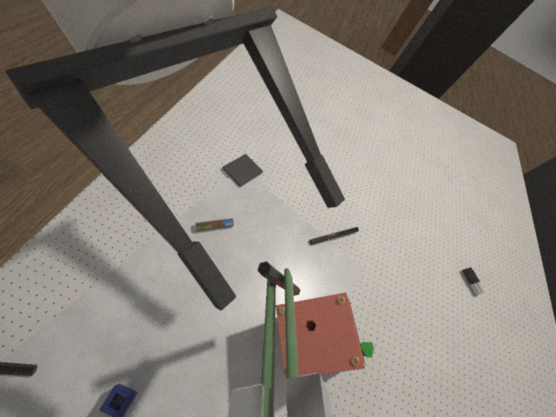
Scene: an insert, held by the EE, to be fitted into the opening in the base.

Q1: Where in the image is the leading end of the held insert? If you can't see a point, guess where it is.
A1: (296, 291)
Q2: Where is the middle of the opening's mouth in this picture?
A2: (310, 325)
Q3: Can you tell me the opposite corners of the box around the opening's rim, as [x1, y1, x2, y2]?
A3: [305, 320, 316, 331]
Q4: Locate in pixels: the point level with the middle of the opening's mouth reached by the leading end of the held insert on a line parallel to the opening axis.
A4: (302, 295)
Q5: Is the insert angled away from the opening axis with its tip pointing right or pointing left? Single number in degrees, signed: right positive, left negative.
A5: 0
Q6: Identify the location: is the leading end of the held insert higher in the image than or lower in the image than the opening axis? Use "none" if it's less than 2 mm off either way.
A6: higher
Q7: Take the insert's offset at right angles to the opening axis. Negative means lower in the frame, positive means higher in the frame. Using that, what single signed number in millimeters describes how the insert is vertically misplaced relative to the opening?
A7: +23.8 mm
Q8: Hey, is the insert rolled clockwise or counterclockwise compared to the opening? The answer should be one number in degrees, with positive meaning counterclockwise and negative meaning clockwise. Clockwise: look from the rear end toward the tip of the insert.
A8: +3
